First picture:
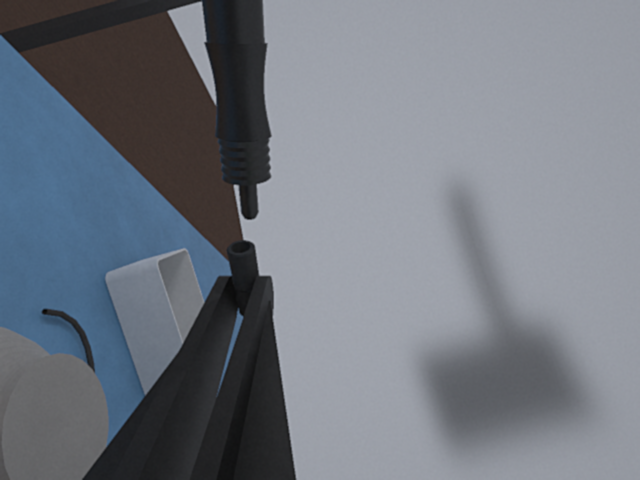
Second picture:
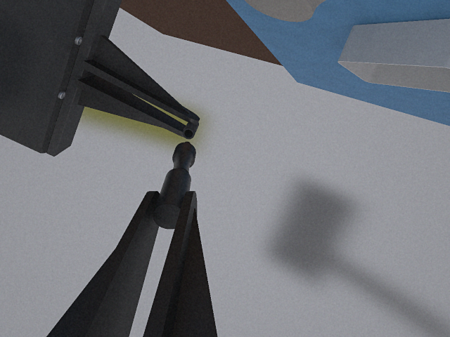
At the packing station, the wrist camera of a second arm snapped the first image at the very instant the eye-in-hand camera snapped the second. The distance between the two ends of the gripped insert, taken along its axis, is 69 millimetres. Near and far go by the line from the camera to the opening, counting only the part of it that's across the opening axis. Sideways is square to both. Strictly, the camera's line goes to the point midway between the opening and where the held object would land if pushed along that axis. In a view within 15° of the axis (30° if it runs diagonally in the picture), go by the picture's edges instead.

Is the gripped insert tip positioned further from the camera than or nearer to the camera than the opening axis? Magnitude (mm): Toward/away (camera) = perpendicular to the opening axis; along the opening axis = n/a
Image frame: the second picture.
3.3 mm further

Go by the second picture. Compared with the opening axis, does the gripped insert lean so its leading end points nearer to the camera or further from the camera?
nearer

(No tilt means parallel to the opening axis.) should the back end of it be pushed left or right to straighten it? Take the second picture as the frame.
left

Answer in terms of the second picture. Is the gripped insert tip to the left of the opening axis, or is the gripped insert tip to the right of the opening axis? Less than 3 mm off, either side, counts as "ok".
ok

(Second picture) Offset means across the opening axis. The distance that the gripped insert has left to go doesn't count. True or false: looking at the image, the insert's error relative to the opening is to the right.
True

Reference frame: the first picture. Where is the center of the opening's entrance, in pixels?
[240, 247]

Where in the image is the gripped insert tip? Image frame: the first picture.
[250, 217]

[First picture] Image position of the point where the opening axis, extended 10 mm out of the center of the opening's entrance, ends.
[235, 215]

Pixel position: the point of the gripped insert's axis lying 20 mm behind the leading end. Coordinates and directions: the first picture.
[244, 142]

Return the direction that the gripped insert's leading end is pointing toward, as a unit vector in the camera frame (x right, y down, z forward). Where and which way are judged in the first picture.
[-0.02, 0.87, 0.50]

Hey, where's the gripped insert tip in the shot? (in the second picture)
[187, 143]

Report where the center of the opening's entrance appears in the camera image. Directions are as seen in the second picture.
[188, 133]

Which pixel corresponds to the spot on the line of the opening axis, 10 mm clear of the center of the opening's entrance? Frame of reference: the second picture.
[185, 138]

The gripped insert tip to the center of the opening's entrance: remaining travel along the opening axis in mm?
8.1 mm

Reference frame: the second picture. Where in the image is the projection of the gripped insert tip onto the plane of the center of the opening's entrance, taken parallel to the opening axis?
[189, 139]

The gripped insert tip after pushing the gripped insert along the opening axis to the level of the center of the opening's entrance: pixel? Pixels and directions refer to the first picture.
[254, 242]
